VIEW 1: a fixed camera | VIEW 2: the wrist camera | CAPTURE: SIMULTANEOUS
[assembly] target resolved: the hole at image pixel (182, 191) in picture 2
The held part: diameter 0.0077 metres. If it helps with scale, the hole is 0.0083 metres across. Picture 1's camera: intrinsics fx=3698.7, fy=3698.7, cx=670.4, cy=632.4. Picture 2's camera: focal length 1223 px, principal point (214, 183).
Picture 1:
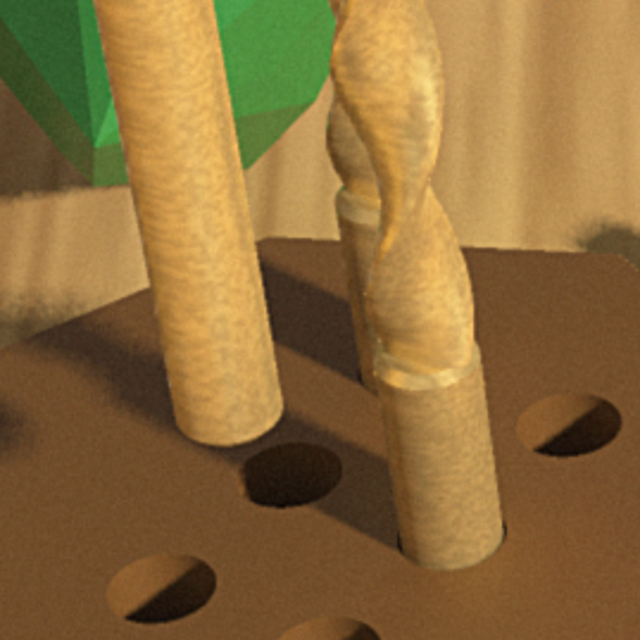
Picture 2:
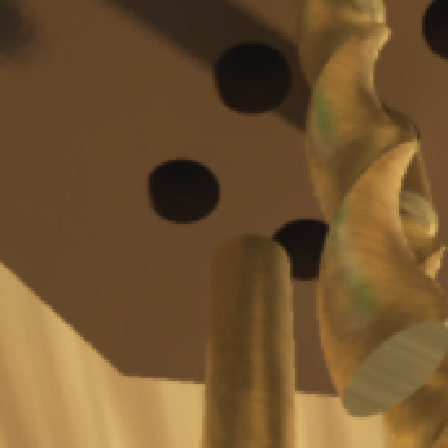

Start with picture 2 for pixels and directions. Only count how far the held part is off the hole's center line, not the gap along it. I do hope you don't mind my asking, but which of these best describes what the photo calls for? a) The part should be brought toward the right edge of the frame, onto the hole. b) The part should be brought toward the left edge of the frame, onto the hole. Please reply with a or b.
b

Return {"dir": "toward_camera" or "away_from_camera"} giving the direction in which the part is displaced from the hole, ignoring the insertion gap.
{"dir": "toward_camera"}
